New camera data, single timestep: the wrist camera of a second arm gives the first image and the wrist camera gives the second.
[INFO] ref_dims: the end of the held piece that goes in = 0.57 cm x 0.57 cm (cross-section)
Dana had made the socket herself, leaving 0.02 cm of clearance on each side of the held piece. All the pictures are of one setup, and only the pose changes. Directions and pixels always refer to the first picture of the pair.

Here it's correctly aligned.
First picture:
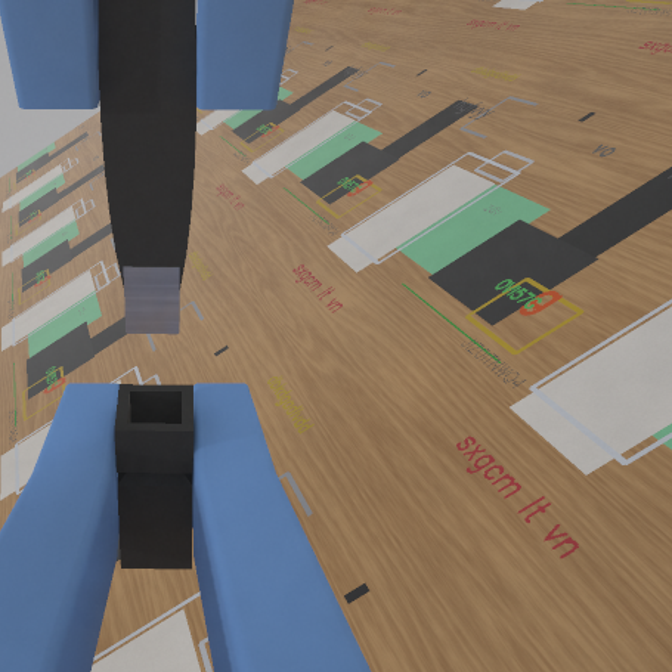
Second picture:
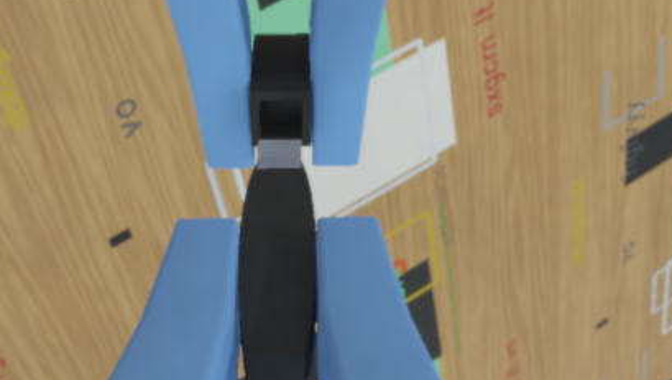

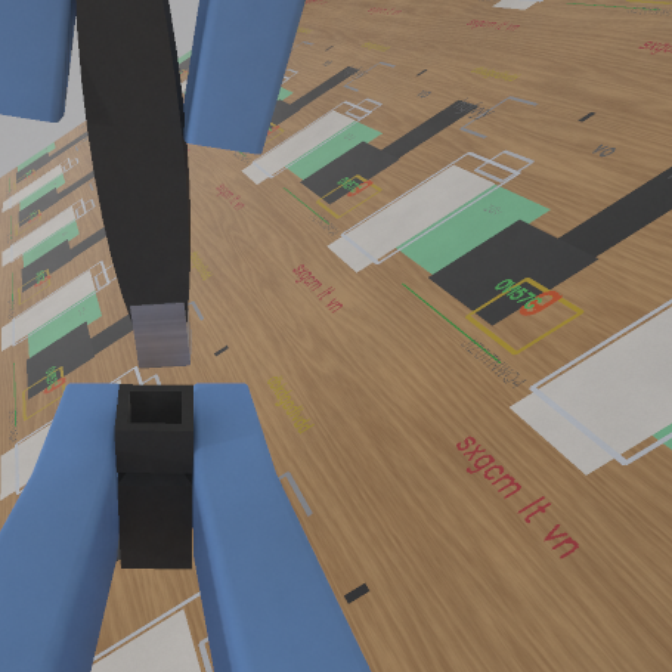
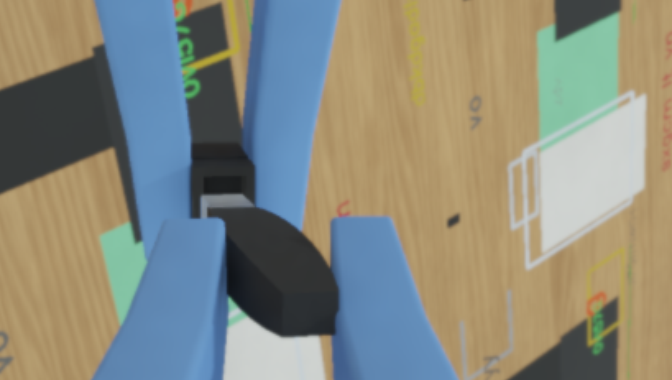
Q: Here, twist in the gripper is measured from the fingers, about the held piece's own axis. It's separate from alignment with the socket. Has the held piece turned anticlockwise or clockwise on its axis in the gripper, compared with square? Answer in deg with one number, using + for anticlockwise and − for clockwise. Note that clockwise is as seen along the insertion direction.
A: -2
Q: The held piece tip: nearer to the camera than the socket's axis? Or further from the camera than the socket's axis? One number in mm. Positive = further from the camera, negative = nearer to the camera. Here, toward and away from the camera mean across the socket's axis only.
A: 0.9
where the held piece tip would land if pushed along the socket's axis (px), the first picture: (166, 401)

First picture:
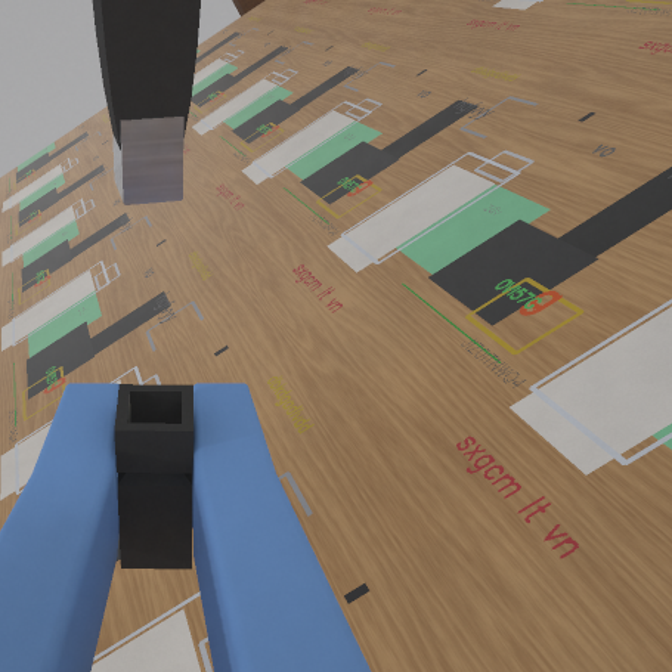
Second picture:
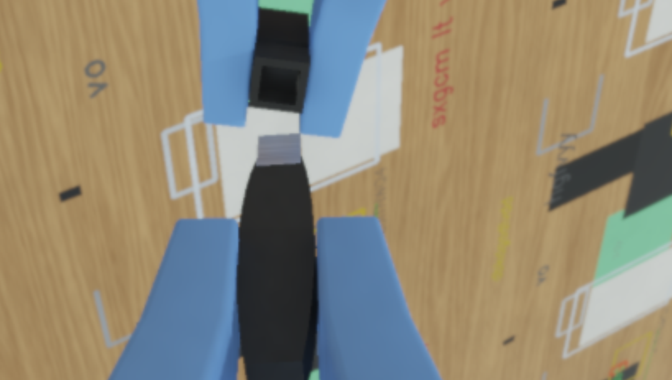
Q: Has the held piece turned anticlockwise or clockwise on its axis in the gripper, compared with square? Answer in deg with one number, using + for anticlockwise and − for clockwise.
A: 4
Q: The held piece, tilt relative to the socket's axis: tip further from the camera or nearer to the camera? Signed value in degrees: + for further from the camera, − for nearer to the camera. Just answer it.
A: -2
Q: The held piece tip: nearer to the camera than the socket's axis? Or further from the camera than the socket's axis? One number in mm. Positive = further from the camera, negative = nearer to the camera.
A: -3.2
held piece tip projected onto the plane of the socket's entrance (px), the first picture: (152, 424)

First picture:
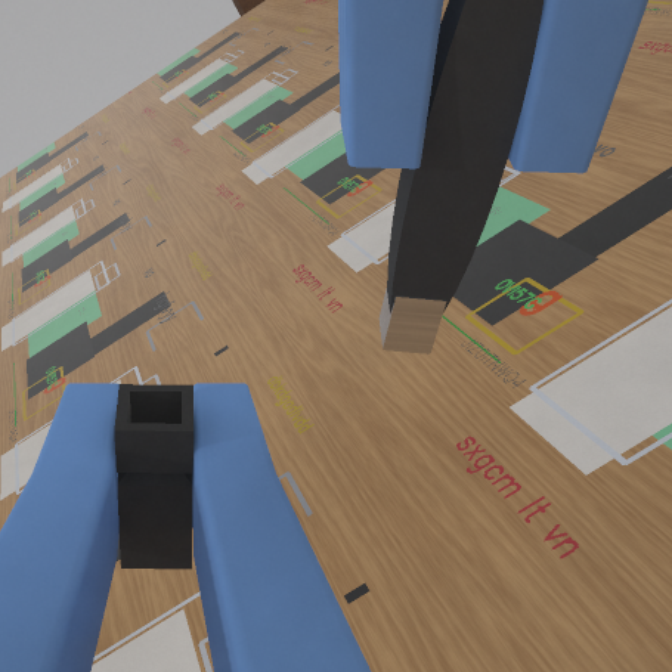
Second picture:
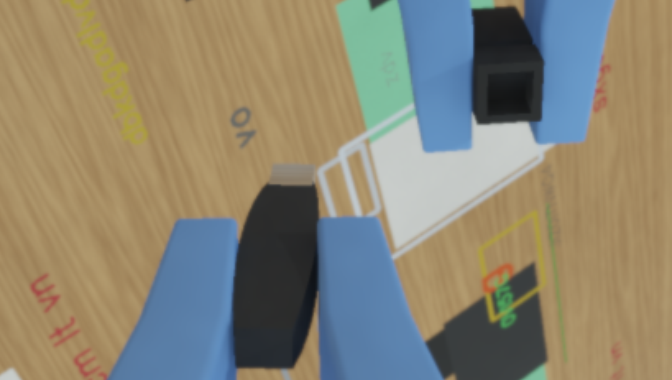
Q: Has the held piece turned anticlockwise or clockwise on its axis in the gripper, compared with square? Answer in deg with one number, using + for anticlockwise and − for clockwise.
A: 0
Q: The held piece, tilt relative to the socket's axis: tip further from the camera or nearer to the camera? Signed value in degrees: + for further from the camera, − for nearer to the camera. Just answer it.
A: 7
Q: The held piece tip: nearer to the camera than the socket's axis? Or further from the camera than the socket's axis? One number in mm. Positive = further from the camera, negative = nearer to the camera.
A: 13.1
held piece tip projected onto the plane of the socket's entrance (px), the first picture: (400, 360)

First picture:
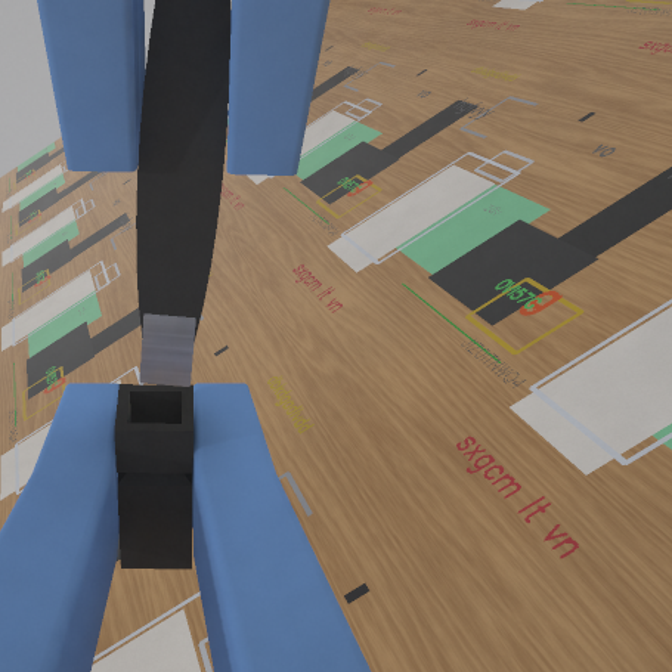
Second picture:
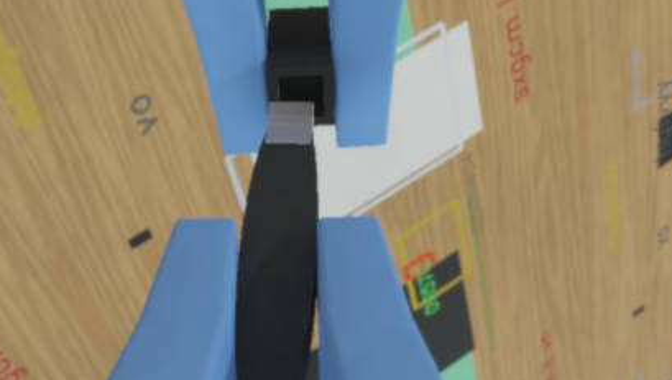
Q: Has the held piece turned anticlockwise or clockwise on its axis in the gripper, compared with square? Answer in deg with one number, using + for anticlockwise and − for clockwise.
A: 0
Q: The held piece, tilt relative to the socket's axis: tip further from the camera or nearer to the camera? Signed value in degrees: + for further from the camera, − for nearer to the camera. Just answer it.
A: -14
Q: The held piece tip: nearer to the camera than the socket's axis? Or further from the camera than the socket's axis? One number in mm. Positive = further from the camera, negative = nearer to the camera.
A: 1.3
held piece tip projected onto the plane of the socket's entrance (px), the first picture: (166, 400)
